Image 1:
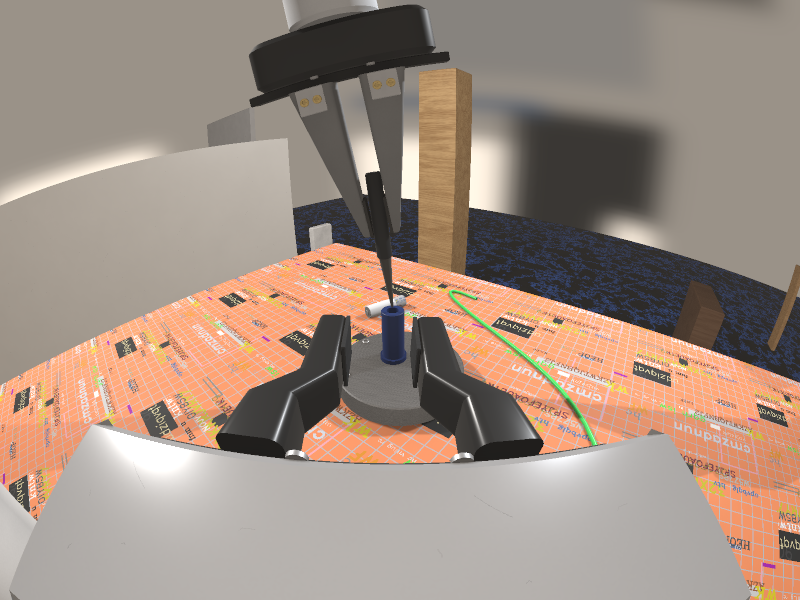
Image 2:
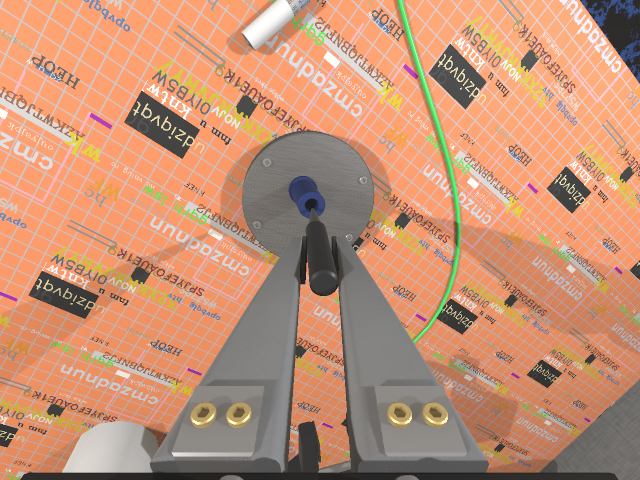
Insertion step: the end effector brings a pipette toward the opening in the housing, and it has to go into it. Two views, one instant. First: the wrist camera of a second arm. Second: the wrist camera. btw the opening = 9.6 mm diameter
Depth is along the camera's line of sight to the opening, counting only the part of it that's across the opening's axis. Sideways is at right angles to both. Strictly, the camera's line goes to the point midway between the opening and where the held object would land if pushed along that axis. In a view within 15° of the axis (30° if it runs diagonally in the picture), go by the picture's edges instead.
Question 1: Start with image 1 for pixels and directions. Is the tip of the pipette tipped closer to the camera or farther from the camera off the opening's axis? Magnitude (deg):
Closer, 1°
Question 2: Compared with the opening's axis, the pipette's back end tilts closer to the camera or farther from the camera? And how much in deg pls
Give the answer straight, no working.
Farther, 1°
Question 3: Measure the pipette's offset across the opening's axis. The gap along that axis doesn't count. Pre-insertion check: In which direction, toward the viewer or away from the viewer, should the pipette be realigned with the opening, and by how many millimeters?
Away from the viewer, 2 mm
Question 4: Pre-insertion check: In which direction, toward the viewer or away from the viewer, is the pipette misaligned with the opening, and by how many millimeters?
Toward the viewer, 2 mm
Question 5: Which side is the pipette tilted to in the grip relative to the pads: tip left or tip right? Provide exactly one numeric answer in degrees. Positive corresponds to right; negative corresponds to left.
-3
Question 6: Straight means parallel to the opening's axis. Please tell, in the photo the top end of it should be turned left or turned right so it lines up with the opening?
right
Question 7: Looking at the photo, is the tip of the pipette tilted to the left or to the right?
To the right.
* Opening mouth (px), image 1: (392, 310)
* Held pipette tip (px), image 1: (392, 306)
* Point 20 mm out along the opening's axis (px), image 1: (392, 287)
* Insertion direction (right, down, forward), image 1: [0.01, 0.90, 0.44]
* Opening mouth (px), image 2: (311, 205)
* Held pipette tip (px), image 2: (312, 209)
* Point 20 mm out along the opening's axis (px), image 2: (316, 214)
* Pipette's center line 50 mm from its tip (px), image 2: (316, 236)
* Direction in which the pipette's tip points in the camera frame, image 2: [-0.06, -0.36, 0.93]
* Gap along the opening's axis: 4 mm
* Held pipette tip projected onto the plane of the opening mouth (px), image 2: (311, 207)
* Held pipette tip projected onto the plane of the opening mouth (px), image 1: (392, 311)
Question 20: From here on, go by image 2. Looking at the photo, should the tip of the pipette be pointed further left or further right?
It should be pointed further left.
